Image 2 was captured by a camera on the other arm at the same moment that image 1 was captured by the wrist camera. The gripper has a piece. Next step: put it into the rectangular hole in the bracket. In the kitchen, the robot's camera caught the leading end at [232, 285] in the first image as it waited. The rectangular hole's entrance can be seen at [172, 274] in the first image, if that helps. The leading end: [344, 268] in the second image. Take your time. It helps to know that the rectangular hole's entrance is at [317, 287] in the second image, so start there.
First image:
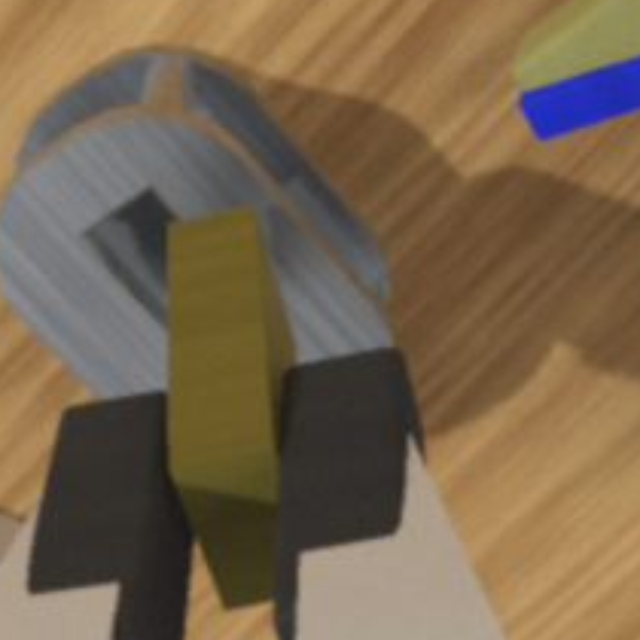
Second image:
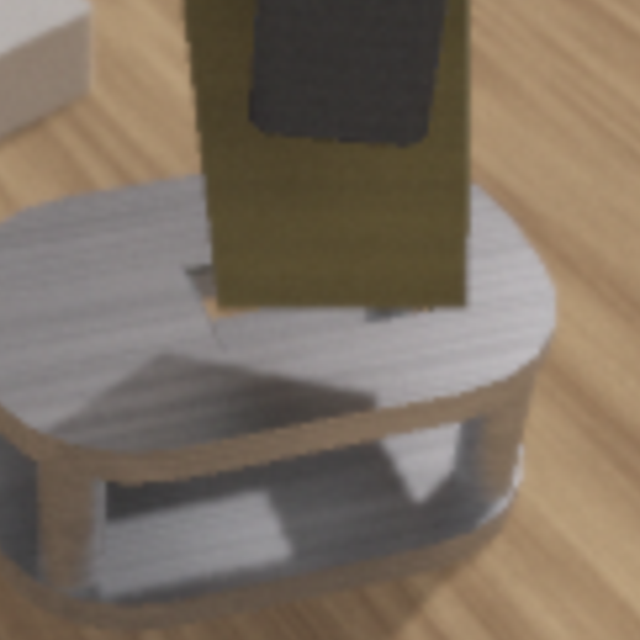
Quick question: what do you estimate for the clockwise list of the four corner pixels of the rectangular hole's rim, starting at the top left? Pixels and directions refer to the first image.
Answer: [84, 236], [150, 190], [260, 311], [194, 355]
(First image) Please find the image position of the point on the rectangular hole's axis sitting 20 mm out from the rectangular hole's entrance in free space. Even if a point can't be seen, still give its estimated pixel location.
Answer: [156, 378]
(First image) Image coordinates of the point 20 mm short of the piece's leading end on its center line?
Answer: [240, 416]
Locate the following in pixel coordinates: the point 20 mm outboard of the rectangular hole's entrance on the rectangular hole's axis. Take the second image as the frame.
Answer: [341, 69]
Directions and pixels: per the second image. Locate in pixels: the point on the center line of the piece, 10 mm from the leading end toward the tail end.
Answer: [338, 158]
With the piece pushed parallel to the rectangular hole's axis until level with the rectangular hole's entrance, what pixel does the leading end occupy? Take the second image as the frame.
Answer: [334, 351]
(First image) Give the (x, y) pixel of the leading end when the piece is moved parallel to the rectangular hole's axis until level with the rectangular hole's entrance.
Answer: [236, 246]
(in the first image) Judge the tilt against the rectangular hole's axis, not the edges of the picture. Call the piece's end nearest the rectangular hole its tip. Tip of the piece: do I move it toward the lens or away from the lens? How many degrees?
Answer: Away from the lens, 6°
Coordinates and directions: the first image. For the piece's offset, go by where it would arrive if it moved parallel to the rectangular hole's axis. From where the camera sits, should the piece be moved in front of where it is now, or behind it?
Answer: behind
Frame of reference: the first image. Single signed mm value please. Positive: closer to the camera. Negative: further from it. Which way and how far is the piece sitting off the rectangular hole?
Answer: 4.2
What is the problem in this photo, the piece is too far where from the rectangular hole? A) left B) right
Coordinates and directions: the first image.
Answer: B
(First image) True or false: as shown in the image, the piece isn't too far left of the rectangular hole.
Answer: True
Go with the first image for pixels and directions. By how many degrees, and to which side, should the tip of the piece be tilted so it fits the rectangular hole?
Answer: 5° to the right
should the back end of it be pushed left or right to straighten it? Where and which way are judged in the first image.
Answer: left
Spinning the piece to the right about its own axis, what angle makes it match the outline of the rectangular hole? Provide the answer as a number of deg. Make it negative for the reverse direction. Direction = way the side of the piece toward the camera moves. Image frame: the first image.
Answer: -25
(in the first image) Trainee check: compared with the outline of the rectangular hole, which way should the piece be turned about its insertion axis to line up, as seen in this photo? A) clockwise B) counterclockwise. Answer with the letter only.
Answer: B
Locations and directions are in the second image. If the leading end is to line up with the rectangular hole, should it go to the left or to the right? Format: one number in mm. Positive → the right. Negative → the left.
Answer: -1.8
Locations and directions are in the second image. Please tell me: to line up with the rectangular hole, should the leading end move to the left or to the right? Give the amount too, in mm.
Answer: 1.8 mm left
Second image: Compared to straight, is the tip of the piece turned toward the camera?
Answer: No
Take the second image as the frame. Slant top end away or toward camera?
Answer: away
